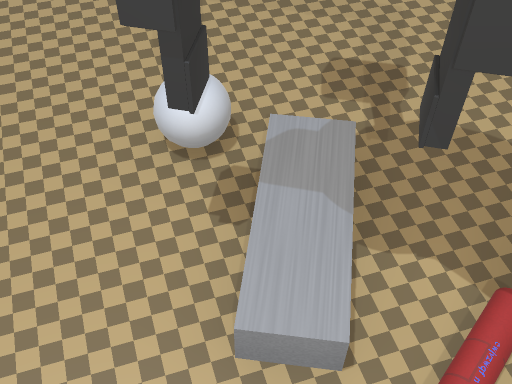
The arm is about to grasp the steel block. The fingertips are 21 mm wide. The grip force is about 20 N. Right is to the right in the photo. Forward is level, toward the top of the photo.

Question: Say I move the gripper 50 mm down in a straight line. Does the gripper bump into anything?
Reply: No
